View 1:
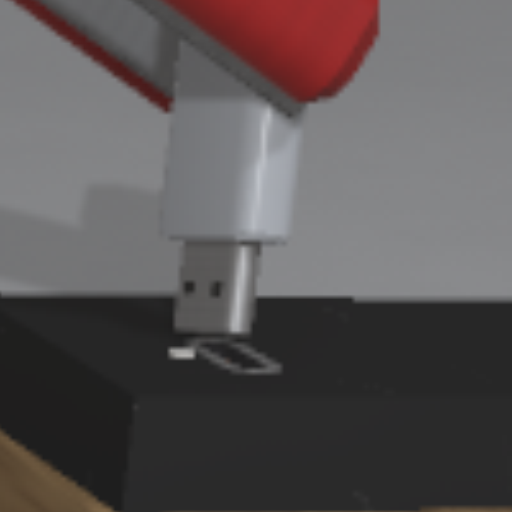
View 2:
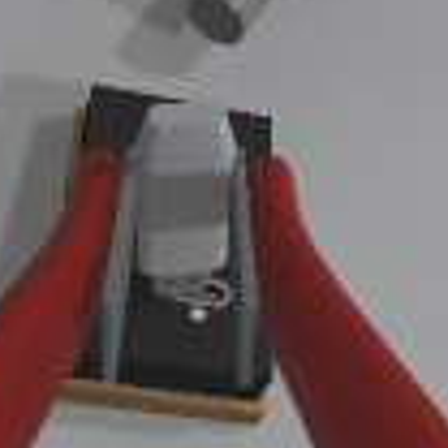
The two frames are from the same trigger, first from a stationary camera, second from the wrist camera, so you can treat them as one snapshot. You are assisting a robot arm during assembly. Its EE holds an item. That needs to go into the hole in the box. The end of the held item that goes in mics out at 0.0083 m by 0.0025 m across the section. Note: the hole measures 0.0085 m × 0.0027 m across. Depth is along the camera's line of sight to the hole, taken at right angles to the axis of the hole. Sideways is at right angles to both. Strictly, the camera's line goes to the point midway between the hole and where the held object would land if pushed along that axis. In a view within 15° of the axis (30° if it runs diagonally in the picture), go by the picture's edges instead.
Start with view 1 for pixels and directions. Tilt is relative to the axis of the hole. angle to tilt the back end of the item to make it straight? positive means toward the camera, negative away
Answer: +14°

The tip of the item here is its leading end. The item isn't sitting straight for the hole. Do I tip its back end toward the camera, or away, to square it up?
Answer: Toward

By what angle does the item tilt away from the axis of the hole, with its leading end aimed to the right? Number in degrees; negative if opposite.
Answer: 0

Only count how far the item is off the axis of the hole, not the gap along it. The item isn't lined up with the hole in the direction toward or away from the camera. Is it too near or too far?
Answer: Too far

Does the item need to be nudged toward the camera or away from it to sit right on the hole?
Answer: Toward it

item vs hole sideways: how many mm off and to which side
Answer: 2 mm, left

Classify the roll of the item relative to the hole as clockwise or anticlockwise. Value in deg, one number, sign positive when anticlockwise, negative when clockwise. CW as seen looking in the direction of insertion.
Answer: 9

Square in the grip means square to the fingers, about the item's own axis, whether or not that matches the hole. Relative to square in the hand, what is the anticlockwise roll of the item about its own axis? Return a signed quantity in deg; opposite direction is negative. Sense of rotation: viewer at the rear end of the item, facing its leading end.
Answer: 9
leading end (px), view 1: (211, 334)
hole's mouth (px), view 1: (233, 355)
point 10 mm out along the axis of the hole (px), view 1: (248, 225)
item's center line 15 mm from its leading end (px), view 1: (234, 136)
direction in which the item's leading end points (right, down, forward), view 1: [-0.10, 0.99, -0.10]
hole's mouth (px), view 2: (198, 290)
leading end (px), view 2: (180, 287)
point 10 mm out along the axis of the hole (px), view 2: (215, 258)
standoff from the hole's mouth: 1 mm
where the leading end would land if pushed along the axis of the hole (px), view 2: (178, 290)
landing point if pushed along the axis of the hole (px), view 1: (209, 346)

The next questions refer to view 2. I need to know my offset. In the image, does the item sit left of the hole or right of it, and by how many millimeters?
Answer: Left of it, 3 mm

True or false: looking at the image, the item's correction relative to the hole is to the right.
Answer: True
